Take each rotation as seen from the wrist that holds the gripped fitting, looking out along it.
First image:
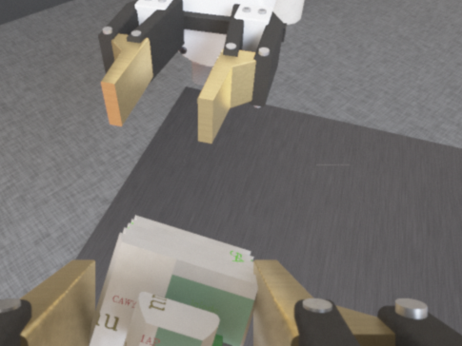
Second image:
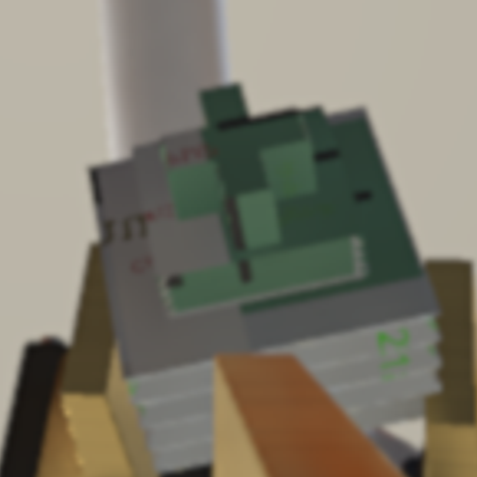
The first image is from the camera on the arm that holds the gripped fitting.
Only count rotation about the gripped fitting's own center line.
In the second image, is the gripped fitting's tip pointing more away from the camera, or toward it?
Toward
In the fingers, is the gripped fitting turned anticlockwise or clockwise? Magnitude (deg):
17° clockwise
